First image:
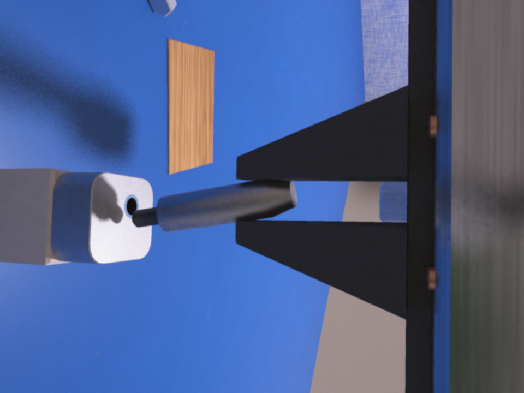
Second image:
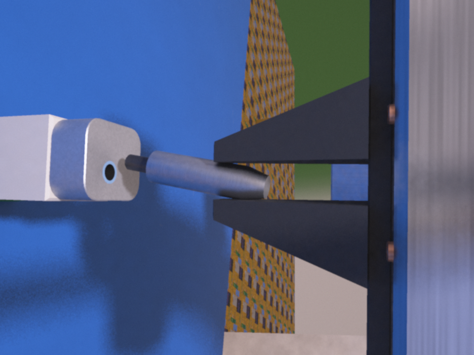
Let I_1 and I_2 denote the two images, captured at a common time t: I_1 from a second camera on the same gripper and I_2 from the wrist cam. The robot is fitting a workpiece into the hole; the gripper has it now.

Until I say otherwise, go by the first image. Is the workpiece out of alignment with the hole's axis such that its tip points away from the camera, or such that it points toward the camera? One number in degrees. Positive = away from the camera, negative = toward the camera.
0
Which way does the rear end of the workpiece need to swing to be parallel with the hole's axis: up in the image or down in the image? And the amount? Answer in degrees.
Down, 9 deg
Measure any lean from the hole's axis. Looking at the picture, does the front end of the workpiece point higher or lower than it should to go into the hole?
lower
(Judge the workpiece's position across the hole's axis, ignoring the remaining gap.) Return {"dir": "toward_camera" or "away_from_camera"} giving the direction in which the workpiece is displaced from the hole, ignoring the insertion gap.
{"dir": "toward_camera"}
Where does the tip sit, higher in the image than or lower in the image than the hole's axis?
Lower
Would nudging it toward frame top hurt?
No
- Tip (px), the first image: (135, 219)
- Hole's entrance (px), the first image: (131, 206)
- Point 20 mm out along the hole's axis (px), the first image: (187, 207)
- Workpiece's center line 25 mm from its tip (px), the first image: (208, 207)
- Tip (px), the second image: (127, 161)
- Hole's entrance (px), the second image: (109, 172)
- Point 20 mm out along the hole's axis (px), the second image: (161, 172)
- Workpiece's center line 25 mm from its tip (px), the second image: (191, 173)
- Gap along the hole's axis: 4 mm
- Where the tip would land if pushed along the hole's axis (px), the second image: (117, 161)
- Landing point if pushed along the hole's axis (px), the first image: (123, 218)
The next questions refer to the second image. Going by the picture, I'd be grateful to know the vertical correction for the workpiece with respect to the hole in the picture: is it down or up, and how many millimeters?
Down, 4 mm
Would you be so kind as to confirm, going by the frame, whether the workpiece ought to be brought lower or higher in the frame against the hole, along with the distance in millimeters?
Lower, 4 mm
